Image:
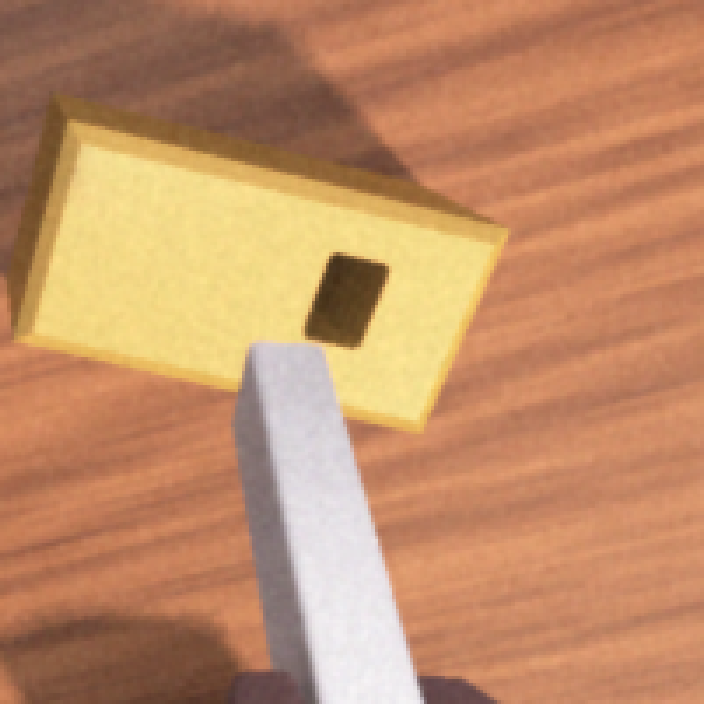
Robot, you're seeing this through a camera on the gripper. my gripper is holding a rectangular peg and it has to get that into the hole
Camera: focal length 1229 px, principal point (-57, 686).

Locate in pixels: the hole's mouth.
(345, 301)
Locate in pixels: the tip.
(276, 386)
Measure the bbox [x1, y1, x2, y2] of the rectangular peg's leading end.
[235, 343, 319, 427]
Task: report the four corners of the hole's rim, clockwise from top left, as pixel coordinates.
(331, 250), (393, 265), (359, 351), (299, 337)
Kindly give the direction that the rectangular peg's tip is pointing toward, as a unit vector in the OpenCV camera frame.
[0.08, -0.70, 0.71]
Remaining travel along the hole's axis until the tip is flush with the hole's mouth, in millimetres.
32.0 mm
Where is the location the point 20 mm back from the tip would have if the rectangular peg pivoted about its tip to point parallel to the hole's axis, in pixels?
(325, 455)
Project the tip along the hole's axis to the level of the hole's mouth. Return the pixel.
(220, 308)
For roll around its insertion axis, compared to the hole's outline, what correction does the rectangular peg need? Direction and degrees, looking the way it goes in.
Clockwise 11°
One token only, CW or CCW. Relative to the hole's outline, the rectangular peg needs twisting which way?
CW
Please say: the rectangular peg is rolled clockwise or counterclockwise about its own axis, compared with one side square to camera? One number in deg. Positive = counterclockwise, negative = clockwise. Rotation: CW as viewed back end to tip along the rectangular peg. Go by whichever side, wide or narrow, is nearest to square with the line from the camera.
-22
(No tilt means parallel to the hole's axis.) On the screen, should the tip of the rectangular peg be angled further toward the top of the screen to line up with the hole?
No
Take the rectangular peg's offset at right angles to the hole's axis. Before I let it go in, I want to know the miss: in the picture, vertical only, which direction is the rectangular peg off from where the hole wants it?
Down
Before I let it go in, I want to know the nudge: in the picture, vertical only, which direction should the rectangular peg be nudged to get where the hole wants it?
Up
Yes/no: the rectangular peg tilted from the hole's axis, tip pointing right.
yes
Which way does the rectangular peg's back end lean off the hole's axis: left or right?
left
